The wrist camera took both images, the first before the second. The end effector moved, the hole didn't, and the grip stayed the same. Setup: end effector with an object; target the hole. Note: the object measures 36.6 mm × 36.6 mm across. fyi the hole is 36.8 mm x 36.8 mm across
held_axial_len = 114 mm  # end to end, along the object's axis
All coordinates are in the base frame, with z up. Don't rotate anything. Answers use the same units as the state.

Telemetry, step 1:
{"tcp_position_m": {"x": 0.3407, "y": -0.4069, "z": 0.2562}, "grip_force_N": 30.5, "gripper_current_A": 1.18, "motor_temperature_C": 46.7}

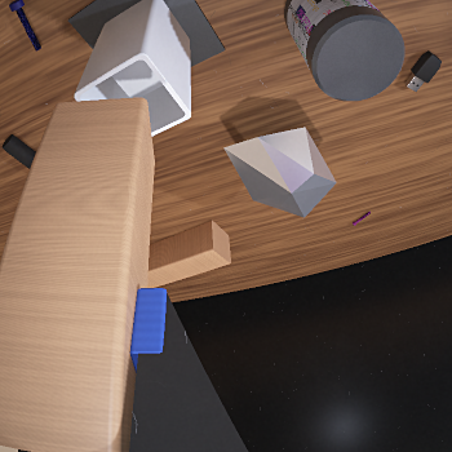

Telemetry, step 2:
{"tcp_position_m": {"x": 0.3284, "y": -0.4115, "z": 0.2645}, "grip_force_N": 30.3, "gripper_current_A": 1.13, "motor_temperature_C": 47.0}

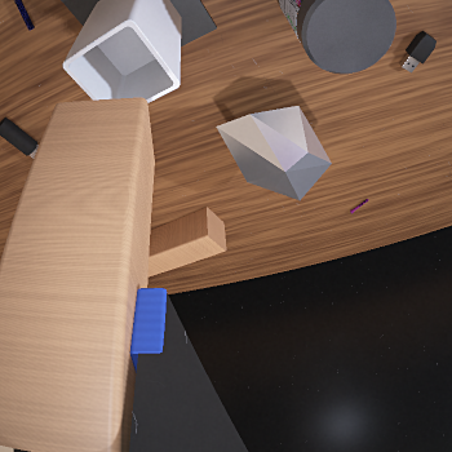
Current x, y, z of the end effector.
{"x": 0.3284, "y": -0.4115, "z": 0.2645}
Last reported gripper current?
1.13 A
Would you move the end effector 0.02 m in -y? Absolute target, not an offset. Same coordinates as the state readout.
{"x": 0.3284, "y": -0.4315, "z": 0.2645}
